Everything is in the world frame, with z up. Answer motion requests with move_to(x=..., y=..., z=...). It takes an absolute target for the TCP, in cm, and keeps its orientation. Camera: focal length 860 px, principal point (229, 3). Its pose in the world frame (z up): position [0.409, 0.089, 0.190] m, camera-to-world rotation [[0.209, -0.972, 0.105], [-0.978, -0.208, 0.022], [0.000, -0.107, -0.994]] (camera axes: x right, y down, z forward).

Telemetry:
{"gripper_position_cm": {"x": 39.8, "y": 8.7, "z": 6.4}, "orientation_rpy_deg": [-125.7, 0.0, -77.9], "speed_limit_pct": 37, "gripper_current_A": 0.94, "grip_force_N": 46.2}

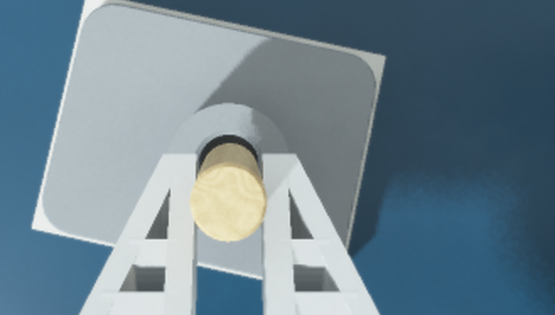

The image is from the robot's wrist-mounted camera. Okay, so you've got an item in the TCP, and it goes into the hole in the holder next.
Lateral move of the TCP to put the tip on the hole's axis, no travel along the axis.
move_to(x=39.8, y=8.7, z=6.4)

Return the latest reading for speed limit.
37%

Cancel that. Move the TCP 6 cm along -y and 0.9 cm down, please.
move_to(x=39.8, y=2.7, z=5.5)
